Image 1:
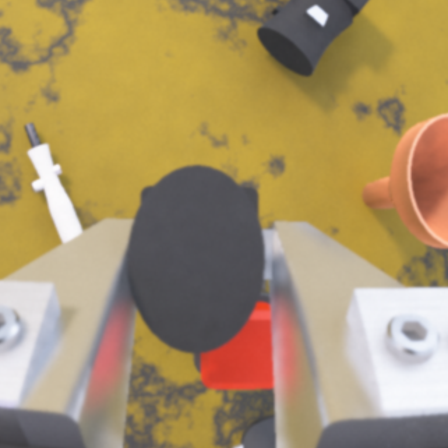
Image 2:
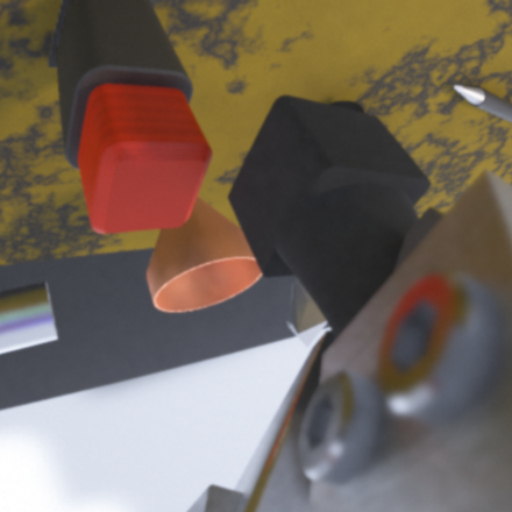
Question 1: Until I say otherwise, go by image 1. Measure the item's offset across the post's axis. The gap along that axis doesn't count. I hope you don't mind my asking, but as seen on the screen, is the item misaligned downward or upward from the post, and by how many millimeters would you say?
Upward, 26.3 mm
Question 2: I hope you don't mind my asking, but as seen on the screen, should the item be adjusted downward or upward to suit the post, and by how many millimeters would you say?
Downward, 26.3 mm
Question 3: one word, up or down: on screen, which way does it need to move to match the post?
down
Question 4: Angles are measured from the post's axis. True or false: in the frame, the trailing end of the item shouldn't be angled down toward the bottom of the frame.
True
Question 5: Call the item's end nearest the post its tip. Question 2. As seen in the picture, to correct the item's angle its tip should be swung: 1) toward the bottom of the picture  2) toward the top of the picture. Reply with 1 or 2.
1
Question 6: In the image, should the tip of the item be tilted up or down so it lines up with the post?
down
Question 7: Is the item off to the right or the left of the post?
It's off to the left.
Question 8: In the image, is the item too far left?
Yes
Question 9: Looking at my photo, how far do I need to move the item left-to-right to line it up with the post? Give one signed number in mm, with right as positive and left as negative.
+10.1 mm
